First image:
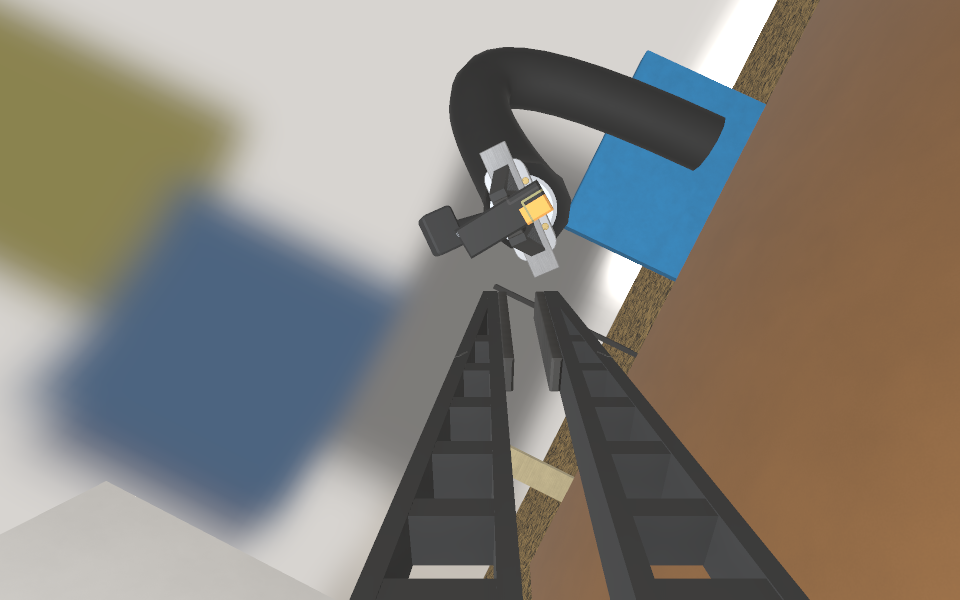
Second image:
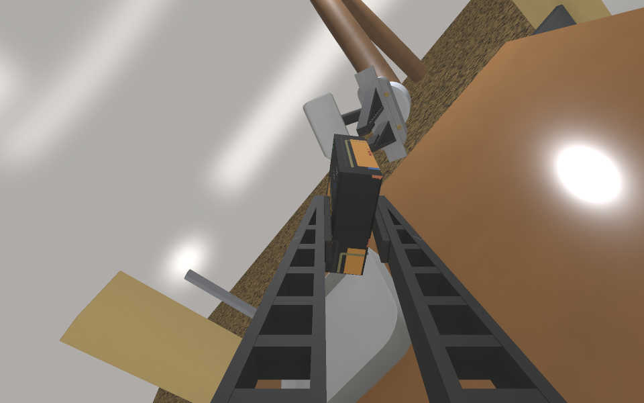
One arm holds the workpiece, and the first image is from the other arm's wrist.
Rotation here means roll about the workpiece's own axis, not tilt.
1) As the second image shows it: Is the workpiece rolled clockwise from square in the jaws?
Yes
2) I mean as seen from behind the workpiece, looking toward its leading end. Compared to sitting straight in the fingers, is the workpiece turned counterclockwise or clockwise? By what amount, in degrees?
Clockwise, 6.4°
